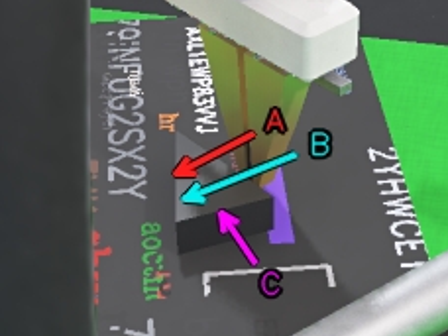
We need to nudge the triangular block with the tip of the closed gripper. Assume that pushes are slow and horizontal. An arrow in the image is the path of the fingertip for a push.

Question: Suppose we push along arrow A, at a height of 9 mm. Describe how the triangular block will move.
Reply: It slides, and turns counterclockwise by about 25° (seen from above).

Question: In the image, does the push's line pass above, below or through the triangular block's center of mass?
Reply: Above it

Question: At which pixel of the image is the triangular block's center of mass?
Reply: [208, 198]

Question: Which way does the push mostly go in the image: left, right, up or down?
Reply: left

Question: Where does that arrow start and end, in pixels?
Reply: From [252, 134] to [176, 173]
